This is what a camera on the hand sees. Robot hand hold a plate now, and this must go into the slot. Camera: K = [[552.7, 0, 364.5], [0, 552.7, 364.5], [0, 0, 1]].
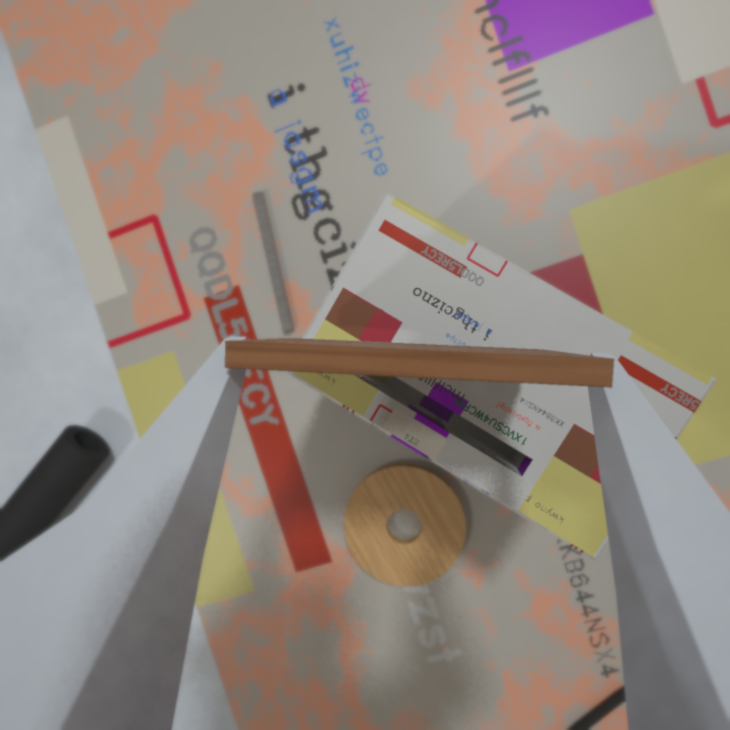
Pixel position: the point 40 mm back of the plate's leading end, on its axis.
(413,362)
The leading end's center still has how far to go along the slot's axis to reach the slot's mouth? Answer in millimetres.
Can't tell exactly from nearly end-on: about 2 to 16 mm. A look from the side would settle it.
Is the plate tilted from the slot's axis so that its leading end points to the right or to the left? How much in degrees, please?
Left, 1.9°
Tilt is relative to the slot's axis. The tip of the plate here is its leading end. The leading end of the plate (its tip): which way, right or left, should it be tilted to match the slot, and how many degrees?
Right, 1.9°
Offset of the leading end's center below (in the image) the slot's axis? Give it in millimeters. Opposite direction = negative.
-13
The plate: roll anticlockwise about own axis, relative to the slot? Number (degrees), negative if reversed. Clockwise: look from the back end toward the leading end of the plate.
28.0
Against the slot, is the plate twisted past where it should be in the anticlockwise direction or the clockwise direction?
anticlockwise
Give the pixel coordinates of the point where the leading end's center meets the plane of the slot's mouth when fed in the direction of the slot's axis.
(415,351)
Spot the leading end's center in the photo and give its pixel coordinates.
(413,352)
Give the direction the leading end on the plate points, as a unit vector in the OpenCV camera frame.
[0.09, -0.06, 0.99]
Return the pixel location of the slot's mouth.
(426,407)
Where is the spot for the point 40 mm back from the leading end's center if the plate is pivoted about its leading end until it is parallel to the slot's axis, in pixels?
(403,359)
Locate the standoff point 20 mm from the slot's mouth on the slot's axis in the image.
(425,419)
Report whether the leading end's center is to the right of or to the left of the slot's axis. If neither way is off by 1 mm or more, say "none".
Left
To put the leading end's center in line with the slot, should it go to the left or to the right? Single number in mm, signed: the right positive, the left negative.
3
